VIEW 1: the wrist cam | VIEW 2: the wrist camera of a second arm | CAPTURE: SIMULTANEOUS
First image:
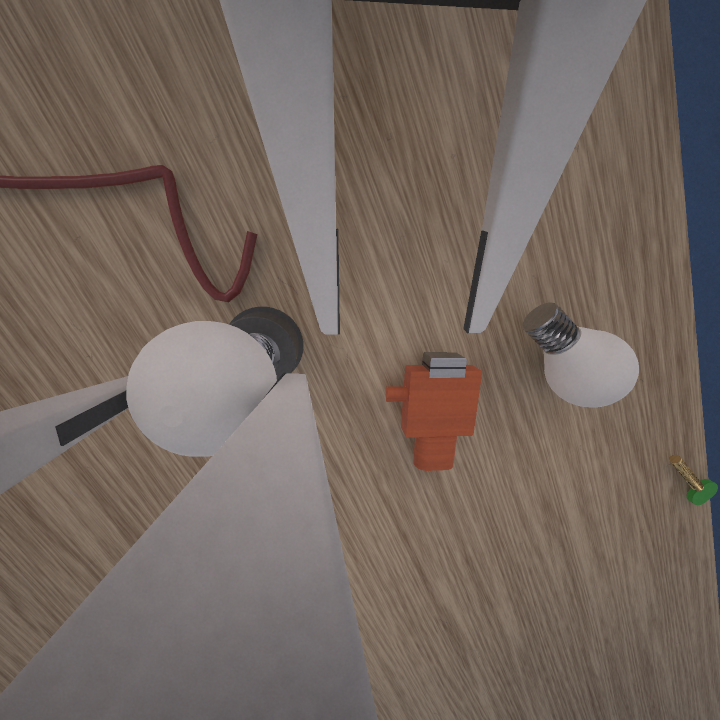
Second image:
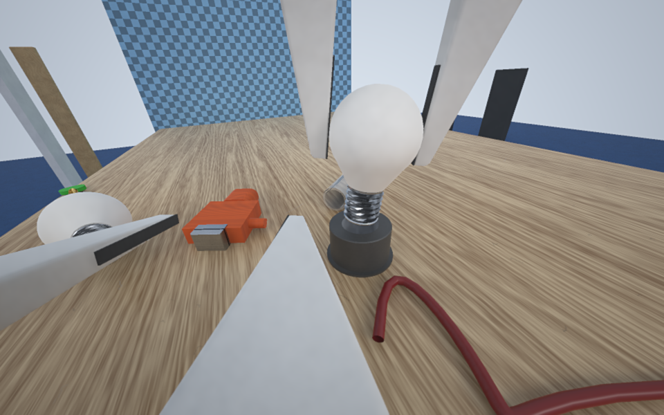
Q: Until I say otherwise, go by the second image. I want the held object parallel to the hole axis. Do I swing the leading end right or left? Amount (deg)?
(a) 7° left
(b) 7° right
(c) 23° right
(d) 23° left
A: b

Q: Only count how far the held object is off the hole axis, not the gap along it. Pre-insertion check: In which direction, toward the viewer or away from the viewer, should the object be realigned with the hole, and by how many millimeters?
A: Away from the viewer, 2.2 mm

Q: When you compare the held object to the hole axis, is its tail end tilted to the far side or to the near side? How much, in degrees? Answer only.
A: 1° to the far side

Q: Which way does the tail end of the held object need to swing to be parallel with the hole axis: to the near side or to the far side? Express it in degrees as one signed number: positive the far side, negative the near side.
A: -1
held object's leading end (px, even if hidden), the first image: [253, 353]
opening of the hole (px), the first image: [256, 355]
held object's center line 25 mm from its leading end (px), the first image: [228, 372]
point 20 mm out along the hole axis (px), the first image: [245, 369]
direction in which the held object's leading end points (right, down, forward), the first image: [0.00, -0.27, 0.96]
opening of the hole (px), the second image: [360, 223]
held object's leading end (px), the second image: [360, 216]
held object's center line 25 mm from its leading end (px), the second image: [368, 167]
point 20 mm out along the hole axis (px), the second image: [361, 186]
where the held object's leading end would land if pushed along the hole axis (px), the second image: [360, 225]
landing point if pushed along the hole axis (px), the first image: [256, 350]
